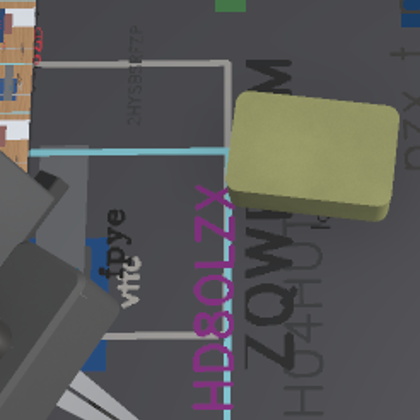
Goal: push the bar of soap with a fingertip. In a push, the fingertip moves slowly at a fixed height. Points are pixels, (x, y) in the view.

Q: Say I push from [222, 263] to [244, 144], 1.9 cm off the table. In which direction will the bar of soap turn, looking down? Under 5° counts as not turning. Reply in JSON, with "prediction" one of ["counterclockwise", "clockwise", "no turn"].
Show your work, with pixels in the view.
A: In the view, it goes mostly up.
The center of mass is at [312, 157]. Projected to the push's height, it's at [312, 151].
The push's line passes left of the center of mass.
Pushing up, left of the center of mass, turns it clockwise.
Answer: {"prediction": "clockwise"}
